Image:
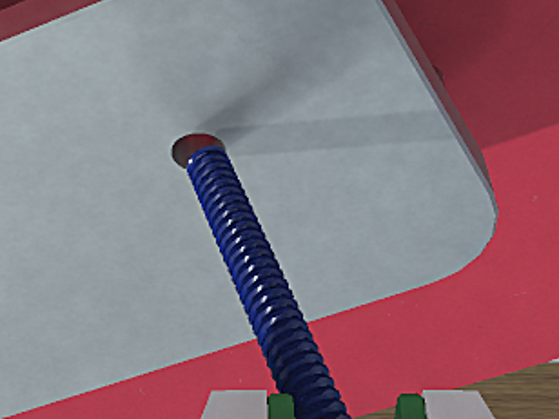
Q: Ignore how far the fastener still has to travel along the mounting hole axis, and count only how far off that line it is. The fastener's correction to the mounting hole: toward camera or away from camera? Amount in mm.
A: Away from camera, 1.2 mm.
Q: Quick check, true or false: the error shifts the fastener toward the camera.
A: True
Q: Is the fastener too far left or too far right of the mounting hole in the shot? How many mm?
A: Right, 0.7 mm
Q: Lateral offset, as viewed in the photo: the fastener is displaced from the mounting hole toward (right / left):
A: Right
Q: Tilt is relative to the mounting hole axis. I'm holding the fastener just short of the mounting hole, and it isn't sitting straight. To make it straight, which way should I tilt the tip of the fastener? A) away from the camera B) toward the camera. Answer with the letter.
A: B
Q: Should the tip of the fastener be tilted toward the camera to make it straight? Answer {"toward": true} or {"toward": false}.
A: {"toward": true}
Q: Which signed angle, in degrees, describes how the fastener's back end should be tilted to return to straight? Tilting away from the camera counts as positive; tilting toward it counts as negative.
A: +6°
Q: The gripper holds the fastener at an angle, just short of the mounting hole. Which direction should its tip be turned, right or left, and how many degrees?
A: Right, 18 degrees
